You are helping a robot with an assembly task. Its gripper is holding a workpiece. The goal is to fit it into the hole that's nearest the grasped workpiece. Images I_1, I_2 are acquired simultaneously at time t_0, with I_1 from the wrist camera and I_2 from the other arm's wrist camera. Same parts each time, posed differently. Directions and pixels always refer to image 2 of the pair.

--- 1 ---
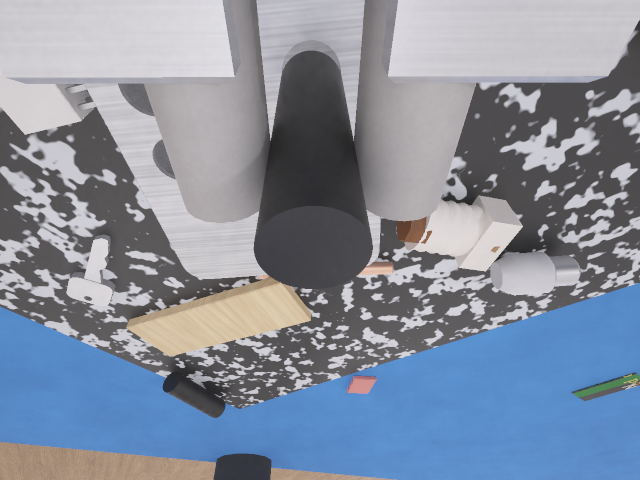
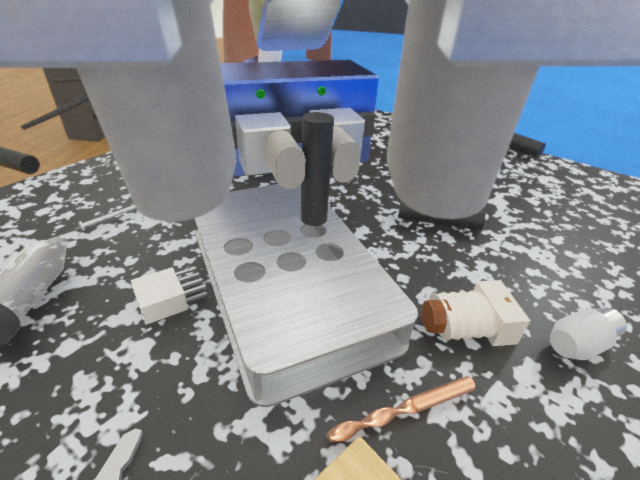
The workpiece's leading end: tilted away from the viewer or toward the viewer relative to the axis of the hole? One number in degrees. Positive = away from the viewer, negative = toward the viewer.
0

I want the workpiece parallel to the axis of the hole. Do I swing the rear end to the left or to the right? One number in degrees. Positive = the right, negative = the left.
0
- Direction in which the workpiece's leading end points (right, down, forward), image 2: [-0.05, 0.80, 0.60]
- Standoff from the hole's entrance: 7 mm

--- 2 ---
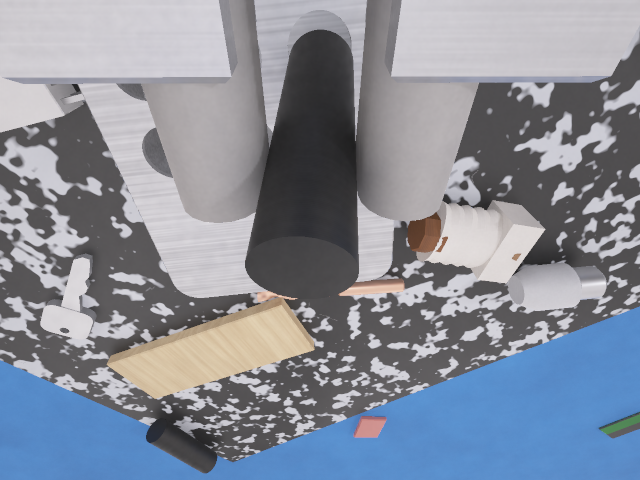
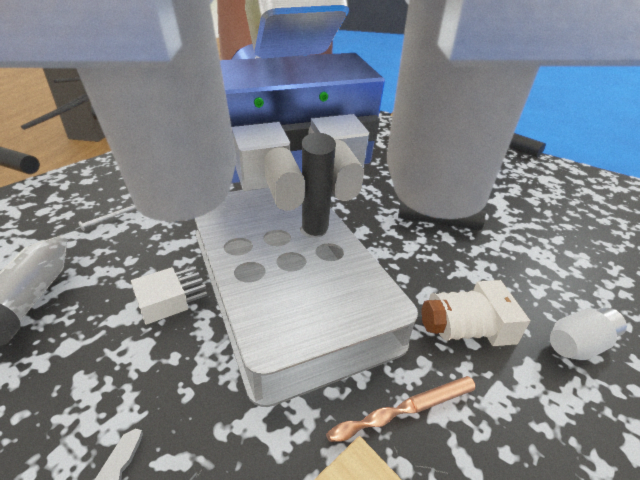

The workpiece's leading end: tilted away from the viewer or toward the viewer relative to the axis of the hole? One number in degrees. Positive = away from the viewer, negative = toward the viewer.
16

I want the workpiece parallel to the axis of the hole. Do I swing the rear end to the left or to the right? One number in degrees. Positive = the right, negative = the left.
0
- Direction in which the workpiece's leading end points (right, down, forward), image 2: [-0.04, 0.60, 0.80]
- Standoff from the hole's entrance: 5 mm

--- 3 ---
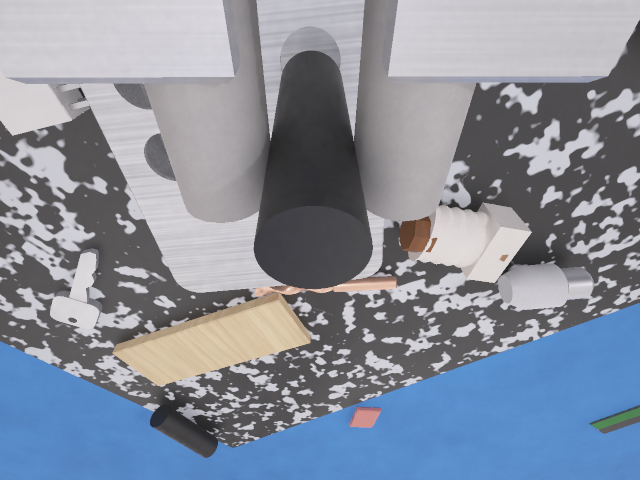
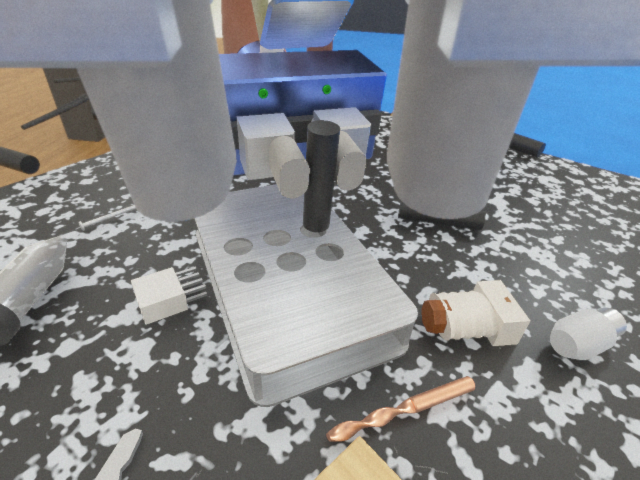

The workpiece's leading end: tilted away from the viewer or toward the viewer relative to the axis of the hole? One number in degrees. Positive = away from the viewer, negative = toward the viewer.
6

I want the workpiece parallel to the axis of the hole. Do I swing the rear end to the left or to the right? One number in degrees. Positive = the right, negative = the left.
-1
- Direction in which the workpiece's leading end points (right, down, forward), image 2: [-0.07, 0.74, 0.67]
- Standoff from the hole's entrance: 6 mm

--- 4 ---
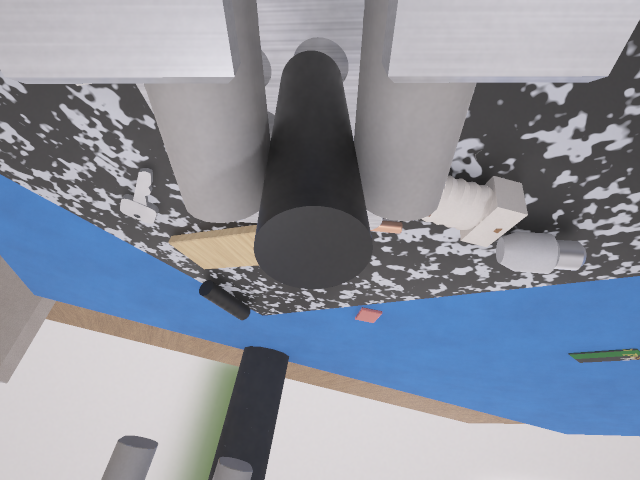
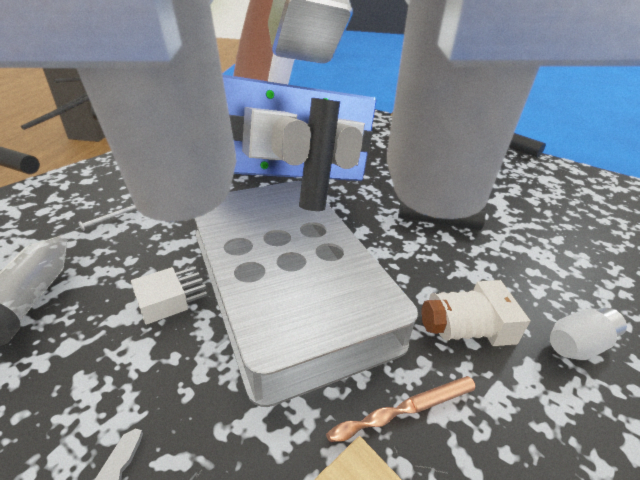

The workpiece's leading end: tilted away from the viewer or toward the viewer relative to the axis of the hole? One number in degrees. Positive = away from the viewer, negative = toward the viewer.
-17

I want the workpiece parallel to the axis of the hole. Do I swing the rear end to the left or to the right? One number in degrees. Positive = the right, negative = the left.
-5
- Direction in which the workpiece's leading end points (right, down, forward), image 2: [-0.13, 0.93, 0.34]
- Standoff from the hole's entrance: 13 mm
